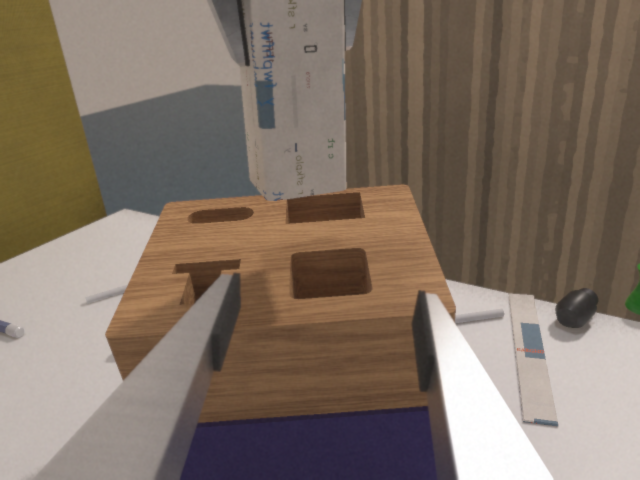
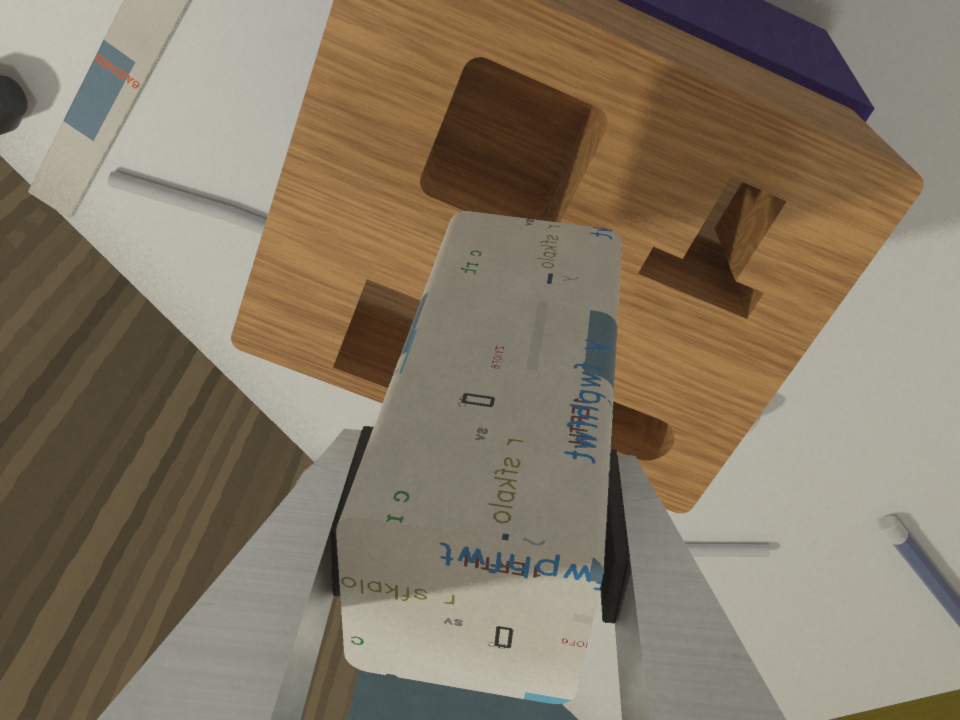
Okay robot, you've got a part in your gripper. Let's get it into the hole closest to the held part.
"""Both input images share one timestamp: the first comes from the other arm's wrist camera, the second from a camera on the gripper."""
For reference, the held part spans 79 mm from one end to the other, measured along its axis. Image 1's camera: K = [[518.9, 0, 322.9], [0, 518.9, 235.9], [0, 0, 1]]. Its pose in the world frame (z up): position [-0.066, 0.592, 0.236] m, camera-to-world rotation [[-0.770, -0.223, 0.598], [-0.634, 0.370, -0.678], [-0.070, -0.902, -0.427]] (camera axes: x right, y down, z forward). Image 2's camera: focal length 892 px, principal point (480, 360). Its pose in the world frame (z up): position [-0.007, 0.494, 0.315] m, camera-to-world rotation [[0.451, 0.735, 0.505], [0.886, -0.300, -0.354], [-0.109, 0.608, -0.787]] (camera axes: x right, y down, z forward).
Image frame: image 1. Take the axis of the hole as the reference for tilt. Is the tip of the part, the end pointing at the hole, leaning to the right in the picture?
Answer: No
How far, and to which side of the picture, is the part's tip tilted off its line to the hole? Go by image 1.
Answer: 3° to the left
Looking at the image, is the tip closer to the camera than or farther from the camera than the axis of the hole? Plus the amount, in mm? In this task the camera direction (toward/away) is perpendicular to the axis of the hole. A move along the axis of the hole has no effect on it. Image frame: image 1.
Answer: Farther, 13.6 mm
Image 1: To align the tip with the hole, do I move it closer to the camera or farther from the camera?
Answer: Closer
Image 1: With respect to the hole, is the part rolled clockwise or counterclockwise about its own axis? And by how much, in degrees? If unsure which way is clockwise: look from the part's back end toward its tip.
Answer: Counterclockwise, 18°
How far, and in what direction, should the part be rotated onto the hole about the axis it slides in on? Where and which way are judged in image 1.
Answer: 18 degrees clockwise
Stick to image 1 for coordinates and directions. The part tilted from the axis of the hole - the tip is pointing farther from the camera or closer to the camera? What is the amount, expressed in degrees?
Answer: Closer, 8°
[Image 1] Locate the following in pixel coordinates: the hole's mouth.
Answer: (329, 271)
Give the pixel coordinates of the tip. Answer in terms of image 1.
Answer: (296, 183)
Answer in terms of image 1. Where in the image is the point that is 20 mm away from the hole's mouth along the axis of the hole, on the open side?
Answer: (326, 233)
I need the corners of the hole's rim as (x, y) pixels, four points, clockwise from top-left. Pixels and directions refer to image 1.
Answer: (290, 252), (364, 247), (373, 293), (289, 299)
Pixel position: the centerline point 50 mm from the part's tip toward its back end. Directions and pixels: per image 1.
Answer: (289, 58)
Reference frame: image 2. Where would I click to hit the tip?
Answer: (528, 292)
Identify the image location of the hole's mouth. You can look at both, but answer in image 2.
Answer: (511, 153)
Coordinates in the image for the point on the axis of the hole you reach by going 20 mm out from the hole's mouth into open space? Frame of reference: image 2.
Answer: (508, 184)
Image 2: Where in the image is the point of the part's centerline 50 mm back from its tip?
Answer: (494, 464)
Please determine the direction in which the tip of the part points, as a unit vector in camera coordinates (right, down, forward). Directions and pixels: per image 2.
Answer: [0.15, -0.61, 0.78]
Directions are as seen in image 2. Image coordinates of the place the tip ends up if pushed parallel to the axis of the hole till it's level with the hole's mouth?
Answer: (531, 221)
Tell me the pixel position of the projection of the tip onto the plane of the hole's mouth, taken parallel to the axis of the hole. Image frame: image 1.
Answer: (304, 256)
